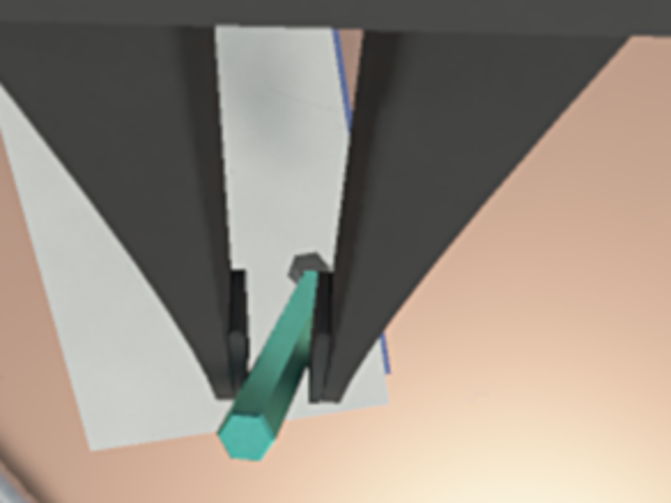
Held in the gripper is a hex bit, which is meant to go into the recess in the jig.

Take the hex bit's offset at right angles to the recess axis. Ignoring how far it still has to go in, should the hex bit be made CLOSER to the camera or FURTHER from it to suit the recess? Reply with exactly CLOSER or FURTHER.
FURTHER
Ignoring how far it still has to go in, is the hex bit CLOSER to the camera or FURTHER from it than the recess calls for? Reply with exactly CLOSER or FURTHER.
CLOSER
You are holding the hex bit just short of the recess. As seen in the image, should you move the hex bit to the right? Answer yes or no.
No
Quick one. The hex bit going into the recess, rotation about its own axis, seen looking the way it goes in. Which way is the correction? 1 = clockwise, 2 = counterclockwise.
2
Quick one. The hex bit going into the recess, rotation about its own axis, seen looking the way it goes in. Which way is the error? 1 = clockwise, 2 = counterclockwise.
1
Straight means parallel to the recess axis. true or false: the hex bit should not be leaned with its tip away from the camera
true
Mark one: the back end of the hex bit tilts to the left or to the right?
left
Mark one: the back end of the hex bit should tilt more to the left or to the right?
right
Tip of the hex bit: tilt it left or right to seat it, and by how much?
Left by 9°
